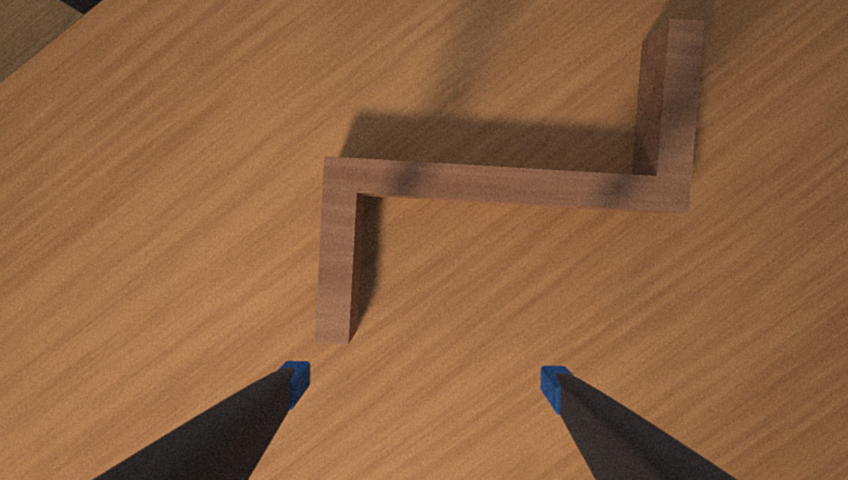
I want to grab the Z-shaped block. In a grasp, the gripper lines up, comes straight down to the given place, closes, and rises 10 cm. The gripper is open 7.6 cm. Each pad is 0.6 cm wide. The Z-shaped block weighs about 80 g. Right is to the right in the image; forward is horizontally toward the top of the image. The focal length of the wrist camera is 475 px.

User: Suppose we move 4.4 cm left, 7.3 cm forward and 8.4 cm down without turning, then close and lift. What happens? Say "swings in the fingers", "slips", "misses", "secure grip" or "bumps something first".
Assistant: bumps something first

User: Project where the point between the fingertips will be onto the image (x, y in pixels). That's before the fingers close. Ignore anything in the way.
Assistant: (339, 178)

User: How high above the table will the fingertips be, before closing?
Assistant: 0.7 cm

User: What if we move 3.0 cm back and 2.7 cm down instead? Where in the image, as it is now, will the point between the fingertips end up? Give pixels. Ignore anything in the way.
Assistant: (425, 428)

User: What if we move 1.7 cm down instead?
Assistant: (425, 360)

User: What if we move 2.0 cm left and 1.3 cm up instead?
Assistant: (359, 389)

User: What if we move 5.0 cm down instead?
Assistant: (425, 338)

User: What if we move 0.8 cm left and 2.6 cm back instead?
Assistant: (401, 452)

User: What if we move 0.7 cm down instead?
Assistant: (425, 369)

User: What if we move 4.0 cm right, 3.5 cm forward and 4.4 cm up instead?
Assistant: (594, 292)

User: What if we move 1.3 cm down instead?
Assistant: (425, 364)
